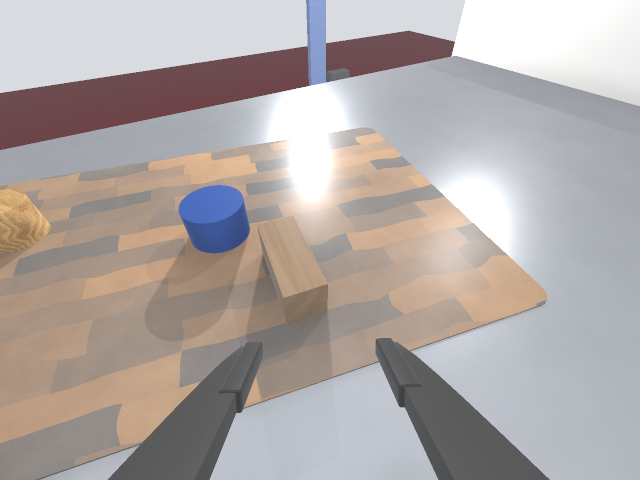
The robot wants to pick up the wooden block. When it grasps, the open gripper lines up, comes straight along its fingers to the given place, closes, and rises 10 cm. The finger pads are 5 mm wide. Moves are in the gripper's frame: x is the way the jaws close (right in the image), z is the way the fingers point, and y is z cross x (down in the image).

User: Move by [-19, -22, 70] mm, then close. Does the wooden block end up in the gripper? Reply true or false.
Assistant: false

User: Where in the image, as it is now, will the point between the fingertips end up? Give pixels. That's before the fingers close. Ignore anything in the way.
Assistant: [288, 271]

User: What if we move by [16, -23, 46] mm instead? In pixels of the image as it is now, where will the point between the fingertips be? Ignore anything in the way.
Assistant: [344, 274]

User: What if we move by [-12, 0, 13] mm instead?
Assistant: [294, 337]

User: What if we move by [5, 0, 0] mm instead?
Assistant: [330, 347]
